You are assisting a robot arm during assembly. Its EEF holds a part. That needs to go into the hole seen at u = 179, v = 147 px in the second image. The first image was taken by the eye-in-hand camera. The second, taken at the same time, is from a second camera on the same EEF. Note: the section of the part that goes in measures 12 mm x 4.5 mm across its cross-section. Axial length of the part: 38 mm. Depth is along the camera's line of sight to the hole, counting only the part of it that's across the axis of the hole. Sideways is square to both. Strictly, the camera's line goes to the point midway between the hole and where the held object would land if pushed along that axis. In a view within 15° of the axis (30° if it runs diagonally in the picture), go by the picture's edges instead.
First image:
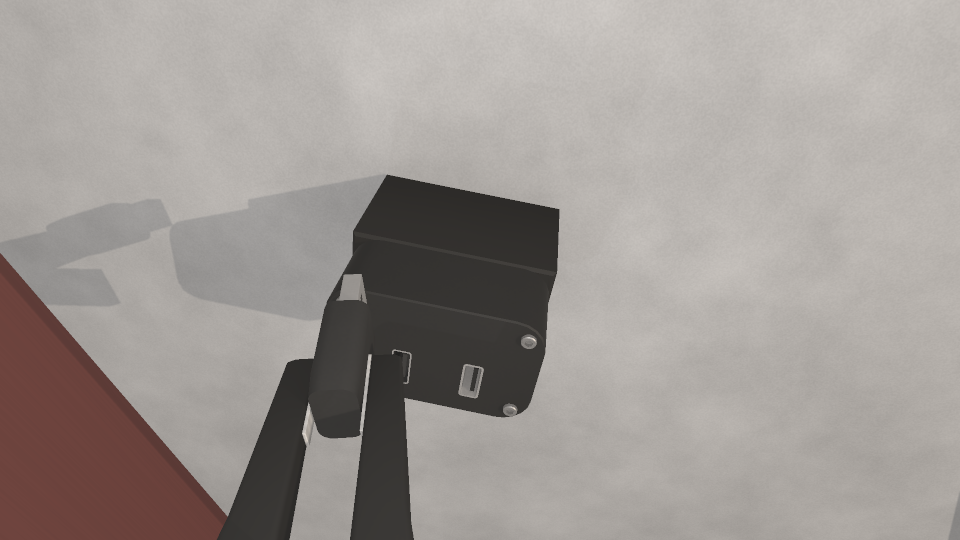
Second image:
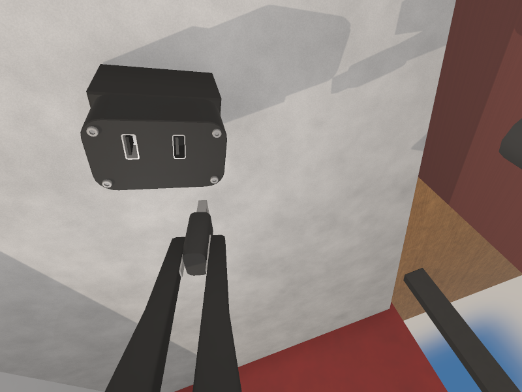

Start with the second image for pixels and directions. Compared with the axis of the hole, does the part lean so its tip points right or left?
right

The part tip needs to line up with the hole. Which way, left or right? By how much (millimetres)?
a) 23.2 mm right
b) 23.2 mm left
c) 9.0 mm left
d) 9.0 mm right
c

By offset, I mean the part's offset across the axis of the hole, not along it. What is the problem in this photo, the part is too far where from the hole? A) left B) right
B

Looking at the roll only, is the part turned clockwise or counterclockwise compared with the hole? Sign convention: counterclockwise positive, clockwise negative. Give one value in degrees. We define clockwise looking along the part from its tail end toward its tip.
9

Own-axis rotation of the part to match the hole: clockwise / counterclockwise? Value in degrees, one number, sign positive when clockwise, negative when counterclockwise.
9

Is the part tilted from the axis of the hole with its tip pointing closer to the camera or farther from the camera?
farther

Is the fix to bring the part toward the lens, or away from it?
Toward the lens, 34.1 mm.

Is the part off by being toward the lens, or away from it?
Away from the lens, 34.1 mm.
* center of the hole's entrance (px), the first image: (400, 367)
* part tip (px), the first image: (356, 291)
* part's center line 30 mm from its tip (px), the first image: (341, 384)
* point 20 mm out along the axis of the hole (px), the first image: (382, 418)
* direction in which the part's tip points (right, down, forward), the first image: [-0.06, -0.63, 0.77]
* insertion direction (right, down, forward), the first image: [0.13, -0.57, 0.81]
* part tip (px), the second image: (204, 208)
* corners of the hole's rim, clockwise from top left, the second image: (173, 135), (184, 135), (184, 157), (174, 158)
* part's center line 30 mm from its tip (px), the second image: (197, 250)
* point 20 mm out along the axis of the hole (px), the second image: (180, 172)
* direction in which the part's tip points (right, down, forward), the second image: [-0.06, -0.63, 0.77]
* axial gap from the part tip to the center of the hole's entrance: 9.4 mm
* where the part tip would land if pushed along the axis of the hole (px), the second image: (202, 196)
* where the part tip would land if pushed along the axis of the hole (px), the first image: (366, 270)

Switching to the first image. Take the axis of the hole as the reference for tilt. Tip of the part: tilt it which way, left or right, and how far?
12° to the right
